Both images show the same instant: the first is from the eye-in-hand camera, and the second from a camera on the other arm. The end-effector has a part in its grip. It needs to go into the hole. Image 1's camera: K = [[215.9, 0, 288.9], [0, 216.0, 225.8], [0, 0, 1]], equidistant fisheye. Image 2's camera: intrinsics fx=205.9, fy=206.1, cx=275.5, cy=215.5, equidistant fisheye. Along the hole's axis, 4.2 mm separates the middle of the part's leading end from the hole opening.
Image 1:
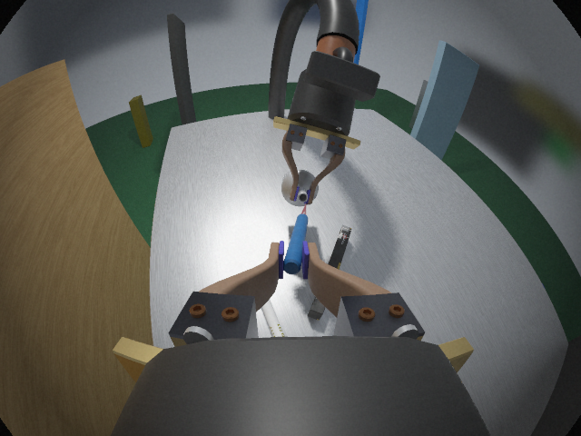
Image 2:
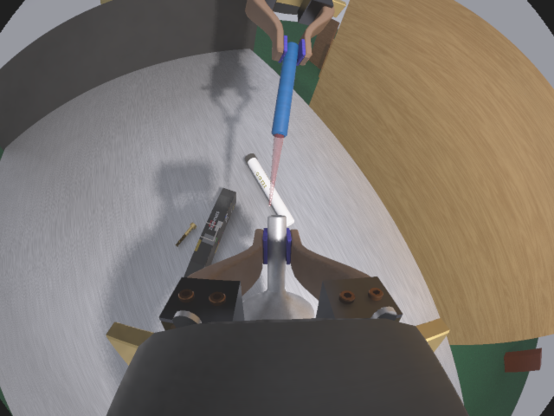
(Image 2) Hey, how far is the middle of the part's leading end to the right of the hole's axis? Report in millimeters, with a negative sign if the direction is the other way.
-4

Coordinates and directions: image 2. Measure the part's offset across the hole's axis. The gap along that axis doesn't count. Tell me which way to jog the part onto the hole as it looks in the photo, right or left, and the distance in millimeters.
Right, 4 millimeters

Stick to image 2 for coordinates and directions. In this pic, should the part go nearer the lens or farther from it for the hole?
Nearer

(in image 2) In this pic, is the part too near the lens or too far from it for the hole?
Too far

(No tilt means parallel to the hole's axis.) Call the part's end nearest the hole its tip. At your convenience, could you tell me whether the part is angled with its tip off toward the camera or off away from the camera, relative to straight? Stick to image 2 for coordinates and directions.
Toward

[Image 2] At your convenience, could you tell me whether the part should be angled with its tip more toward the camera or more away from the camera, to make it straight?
Away

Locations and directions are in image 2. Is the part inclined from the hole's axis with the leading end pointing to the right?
no

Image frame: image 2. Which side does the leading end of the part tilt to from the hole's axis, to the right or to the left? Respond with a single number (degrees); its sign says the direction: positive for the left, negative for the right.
7
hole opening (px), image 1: [302, 197]
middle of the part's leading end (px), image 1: [305, 205]
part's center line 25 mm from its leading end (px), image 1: [303, 213]
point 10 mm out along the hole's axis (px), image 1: [303, 199]
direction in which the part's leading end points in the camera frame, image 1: [0.13, -0.36, 0.92]
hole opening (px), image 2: [277, 215]
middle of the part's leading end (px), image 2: [269, 206]
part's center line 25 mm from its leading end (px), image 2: [276, 157]
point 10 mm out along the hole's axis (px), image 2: [277, 195]
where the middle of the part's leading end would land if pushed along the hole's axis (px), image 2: [269, 214]
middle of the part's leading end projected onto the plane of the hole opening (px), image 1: [305, 203]

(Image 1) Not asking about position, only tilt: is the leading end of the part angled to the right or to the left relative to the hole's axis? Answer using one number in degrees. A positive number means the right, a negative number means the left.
8

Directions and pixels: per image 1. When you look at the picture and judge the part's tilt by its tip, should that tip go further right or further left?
The tip should go further left.
